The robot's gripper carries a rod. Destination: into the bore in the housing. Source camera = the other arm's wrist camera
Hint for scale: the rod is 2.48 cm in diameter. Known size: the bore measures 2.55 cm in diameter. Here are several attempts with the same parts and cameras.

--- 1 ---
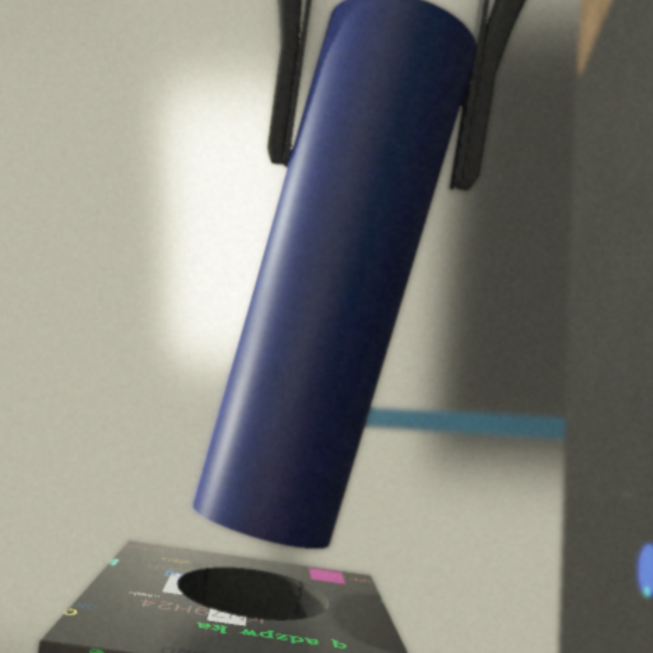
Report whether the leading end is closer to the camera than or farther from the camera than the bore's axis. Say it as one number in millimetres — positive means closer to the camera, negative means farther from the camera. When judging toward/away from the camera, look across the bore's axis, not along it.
-5
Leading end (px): (261, 523)
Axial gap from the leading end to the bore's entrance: 10 mm

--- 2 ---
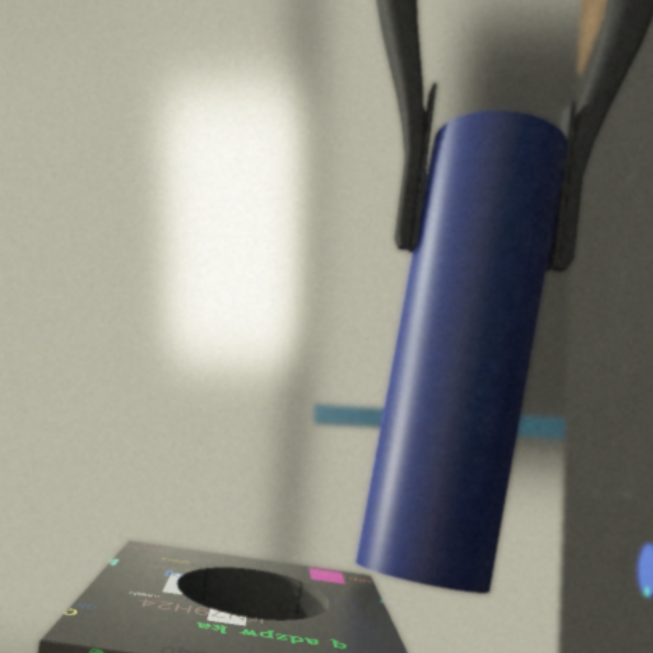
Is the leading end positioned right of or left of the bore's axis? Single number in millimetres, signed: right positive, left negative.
28
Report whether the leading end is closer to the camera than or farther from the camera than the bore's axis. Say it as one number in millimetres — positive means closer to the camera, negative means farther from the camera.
-18
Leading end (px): (421, 576)
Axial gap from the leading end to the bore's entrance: 3 mm

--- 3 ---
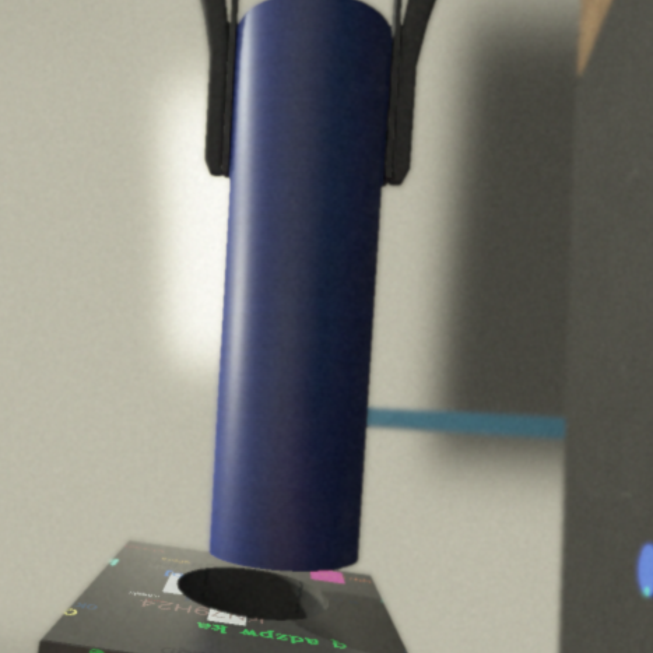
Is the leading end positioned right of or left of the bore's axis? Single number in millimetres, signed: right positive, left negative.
4
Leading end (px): (283, 553)
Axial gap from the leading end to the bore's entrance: 7 mm

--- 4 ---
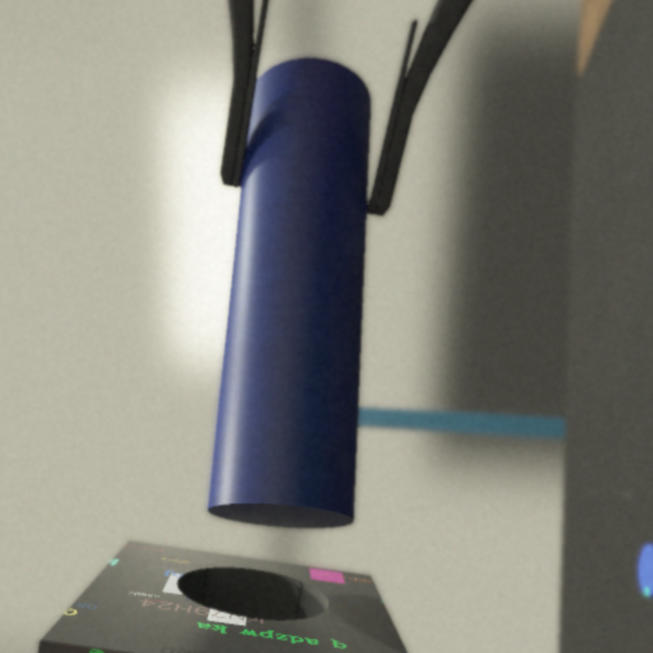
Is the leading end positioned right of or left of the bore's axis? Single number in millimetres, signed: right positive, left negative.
3
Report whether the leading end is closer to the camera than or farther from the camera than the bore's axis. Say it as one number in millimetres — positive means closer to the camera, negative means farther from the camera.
-2
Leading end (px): (280, 517)
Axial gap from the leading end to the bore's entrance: 13 mm

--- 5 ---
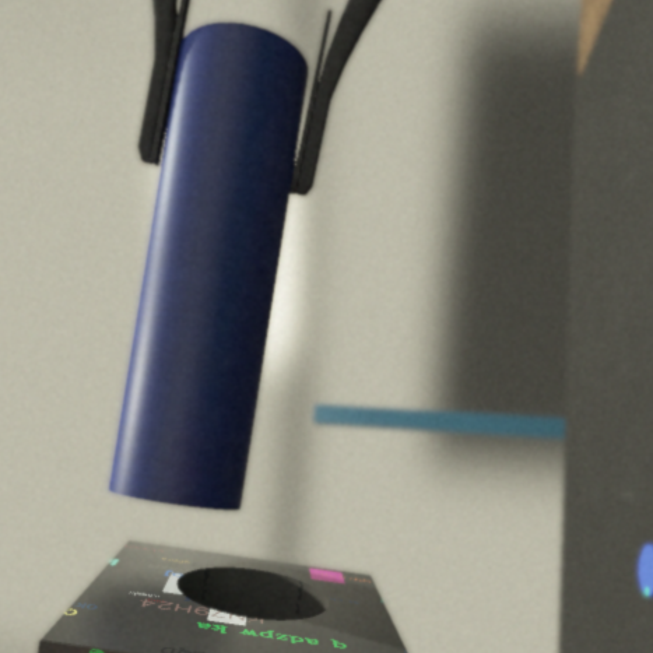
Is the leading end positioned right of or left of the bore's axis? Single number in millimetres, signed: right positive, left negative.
-16
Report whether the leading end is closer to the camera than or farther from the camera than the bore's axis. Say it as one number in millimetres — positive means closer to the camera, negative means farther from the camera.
-15
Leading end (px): (175, 499)
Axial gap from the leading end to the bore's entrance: 11 mm

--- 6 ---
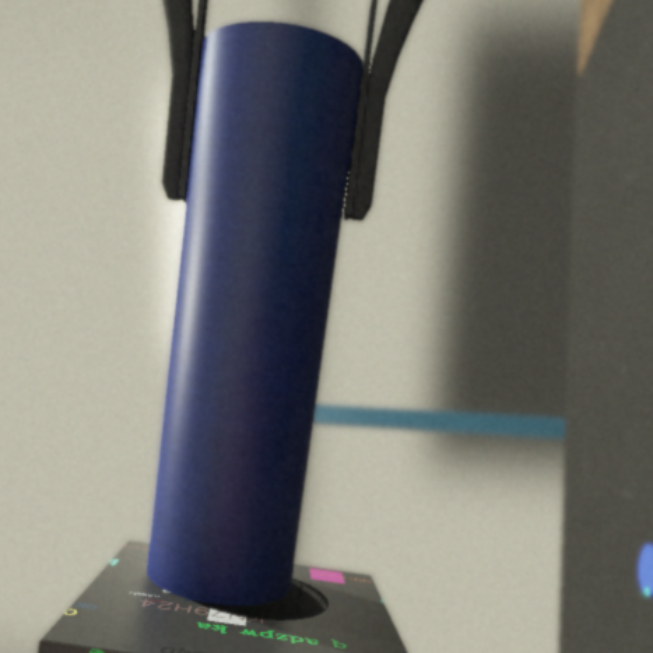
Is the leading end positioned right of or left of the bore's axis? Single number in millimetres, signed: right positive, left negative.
-6
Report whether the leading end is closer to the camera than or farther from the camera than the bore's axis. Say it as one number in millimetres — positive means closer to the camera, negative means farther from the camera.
-3
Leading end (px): (219, 575)
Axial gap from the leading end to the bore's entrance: 1 mm

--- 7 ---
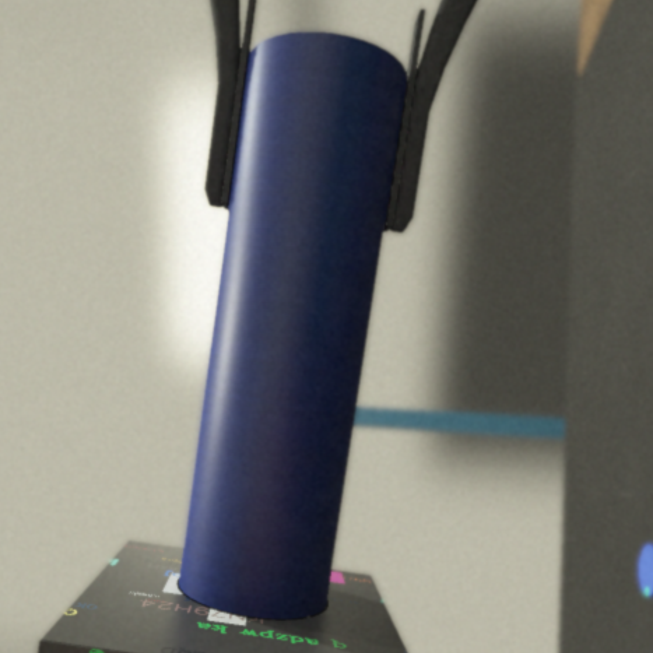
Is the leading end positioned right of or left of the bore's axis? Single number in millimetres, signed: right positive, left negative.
0
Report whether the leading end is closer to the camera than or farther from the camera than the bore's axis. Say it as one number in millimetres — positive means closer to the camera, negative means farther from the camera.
0
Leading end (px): (253, 590)
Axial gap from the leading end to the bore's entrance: 0 mm

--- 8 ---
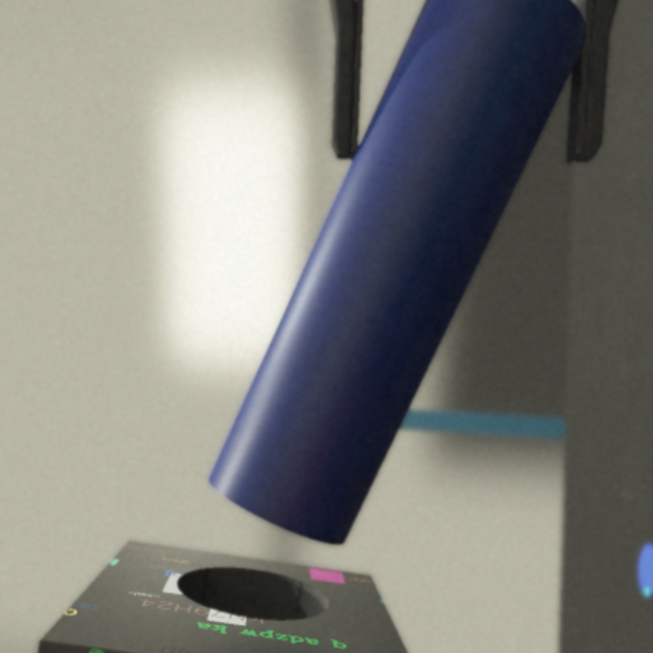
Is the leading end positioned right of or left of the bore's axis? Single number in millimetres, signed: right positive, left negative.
2
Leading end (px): (276, 508)
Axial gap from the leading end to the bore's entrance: 14 mm
